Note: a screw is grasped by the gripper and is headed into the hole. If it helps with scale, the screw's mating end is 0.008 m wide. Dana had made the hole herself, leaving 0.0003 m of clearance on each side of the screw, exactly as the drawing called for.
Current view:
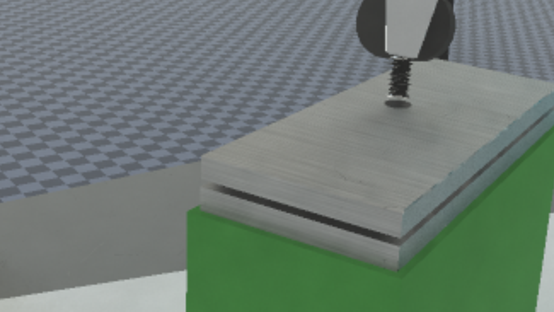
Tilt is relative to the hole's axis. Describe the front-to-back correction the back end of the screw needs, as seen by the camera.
Leaning toward the camera
